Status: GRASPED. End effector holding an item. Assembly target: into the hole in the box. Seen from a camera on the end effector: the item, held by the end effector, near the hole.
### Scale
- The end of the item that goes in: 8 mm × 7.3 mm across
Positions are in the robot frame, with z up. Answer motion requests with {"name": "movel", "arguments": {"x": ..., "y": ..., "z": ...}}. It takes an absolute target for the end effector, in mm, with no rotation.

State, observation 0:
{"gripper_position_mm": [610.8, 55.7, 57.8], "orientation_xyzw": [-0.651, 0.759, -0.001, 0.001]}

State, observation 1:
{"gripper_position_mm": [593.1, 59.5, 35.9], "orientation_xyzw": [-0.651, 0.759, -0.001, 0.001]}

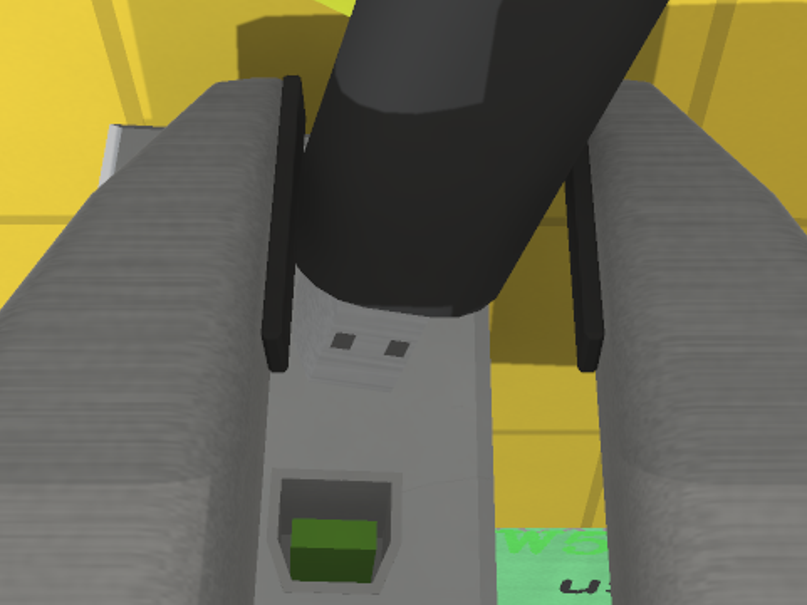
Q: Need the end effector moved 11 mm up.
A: {"name": "movel", "arguments": {"x": 593.1, "y": 59.5, "z": 46.9}}
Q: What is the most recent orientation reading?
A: [-0.651, 0.759, -0.001, 0.001]
